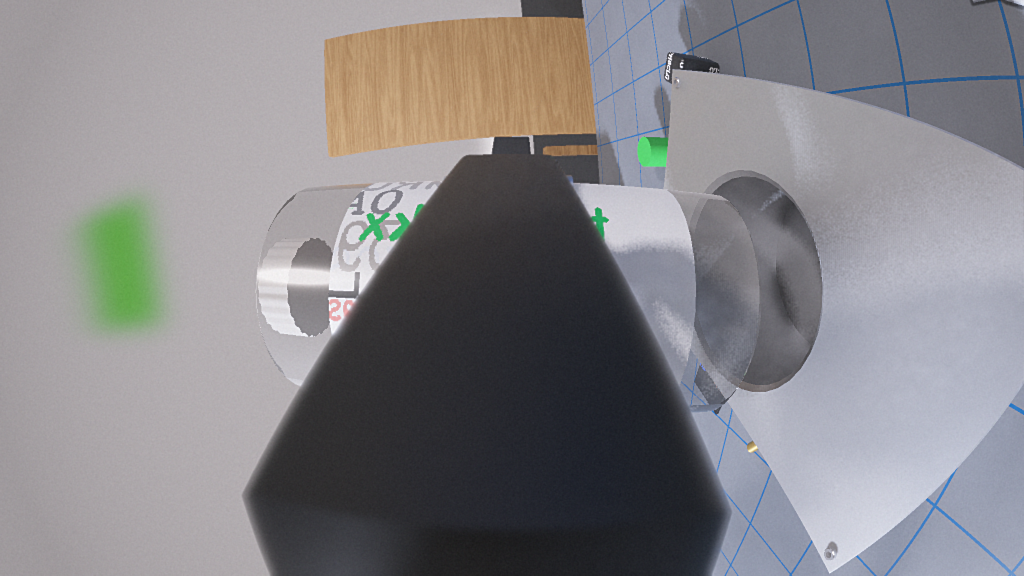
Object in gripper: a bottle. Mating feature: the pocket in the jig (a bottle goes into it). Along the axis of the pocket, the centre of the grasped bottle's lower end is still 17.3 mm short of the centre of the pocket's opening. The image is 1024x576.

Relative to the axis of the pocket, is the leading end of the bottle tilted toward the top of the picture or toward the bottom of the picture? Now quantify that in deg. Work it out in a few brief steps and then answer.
Leading end at (708, 303)
50 mm back along its center line: (548, 297)
If it were straight, that would be at (552, 324)
The difference has a component of 28.1 px toward the top of the picture
At about 3.58 px/mm, that's 28.1 / 3.58 = 7.8 mm
Its tail end leans asin(7.8 / 50) = 9° that way, so its leading end points toward the bottom of the picture
Final answer: 9° down

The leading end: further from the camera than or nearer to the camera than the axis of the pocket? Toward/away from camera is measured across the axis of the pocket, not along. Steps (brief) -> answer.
Leading end at (708, 303), pocket at (740, 282)
Gap along the axis ≈ 17.3 mm
Pushed straight in, it lands at (749, 296)
Its miss has a component of 7.4 px nearer to the camera
Scale that way ≈ 1.82 px/mm
Offset = 7.4 / 1.82 = 4.1 mm
Final answer: nearer

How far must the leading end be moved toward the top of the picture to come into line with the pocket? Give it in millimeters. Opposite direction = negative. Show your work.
Leading end at (708, 303), pocket at (740, 282)
Gap along the axis ≈ 17.3 mm
Pushed straight in, it lands at (749, 296)
Its miss has a component of 15.2 px toward the bottom of the picture
Scale that way ≈ 3.02 px/mm
Offset = 15.2 / 3.02 = 5.0 mm
Final answer: 5.0

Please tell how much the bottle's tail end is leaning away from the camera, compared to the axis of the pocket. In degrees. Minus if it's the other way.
9
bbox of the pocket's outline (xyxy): [687, 176, 817, 385]
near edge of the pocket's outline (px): (816, 268)
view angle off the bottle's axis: 65°
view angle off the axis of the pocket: 51°
